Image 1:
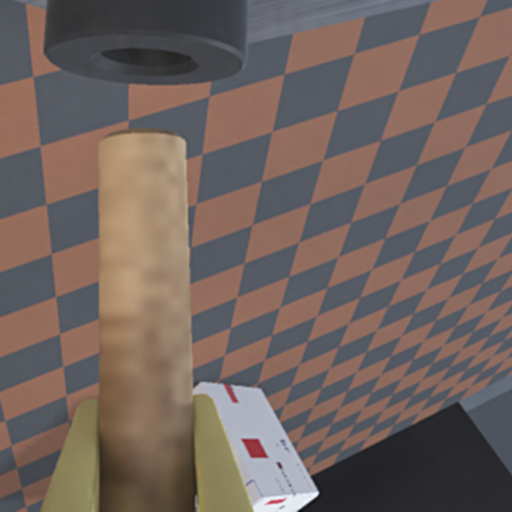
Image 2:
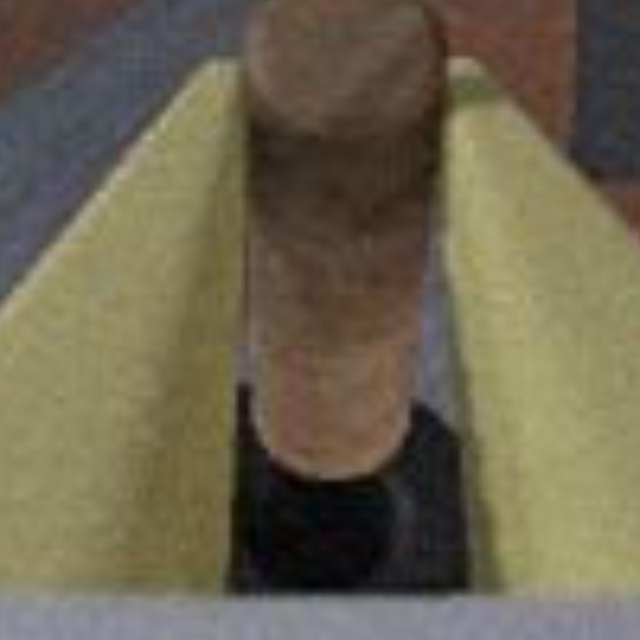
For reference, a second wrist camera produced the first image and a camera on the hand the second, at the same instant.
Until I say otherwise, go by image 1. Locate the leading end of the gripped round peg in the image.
(142, 137)

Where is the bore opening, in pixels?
(145, 63)

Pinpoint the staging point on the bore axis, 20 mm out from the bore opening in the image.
(135, 255)

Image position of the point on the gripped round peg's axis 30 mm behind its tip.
(146, 435)

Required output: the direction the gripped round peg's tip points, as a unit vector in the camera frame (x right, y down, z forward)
[-0.03, -0.96, 0.26]

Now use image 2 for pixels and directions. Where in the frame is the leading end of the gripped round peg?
(331, 412)

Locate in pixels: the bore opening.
(320, 515)

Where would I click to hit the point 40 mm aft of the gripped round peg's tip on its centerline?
(347, 50)

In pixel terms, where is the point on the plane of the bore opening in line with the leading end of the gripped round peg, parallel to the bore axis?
(321, 469)

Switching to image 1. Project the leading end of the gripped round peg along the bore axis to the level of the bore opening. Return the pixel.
(145, 70)

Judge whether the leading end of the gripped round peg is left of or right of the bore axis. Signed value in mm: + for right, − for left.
0

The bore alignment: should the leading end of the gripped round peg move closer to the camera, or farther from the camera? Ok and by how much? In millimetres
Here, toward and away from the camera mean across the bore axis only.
closer, 3 mm

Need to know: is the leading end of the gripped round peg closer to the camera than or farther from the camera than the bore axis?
farther

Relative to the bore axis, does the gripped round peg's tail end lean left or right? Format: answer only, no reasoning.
right

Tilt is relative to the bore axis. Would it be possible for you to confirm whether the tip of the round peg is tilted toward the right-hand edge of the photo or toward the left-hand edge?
It is tilted toward the left-hand edge.

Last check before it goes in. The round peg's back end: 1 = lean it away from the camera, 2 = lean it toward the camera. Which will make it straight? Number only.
1

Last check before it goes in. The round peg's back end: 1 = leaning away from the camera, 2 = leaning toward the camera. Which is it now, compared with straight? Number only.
2
